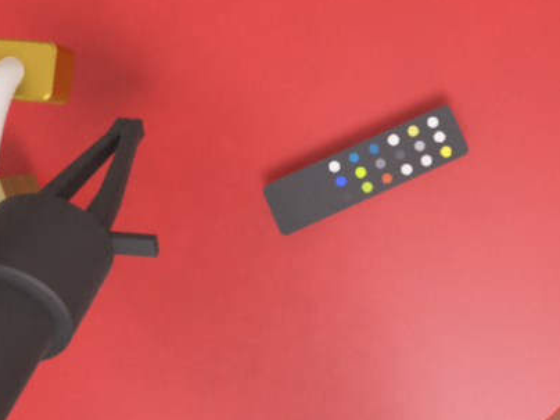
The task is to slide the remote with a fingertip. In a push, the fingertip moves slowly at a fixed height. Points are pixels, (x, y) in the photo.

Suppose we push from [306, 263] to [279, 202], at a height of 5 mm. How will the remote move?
It slides, and turns clockwise by about 15° (seen from above).
